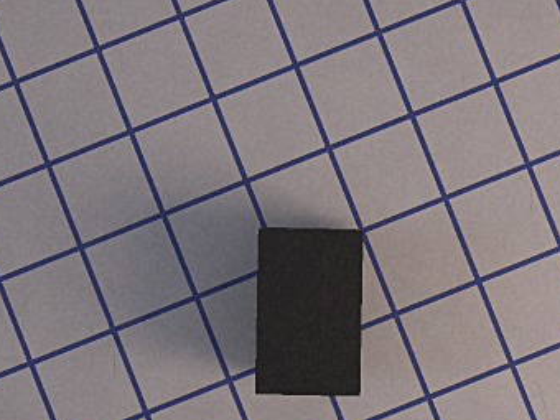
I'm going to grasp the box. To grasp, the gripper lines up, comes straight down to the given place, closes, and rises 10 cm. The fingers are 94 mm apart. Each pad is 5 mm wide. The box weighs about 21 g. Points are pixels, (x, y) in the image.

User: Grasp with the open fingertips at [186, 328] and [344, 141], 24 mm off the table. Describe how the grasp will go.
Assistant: It slips out as the fingers close.
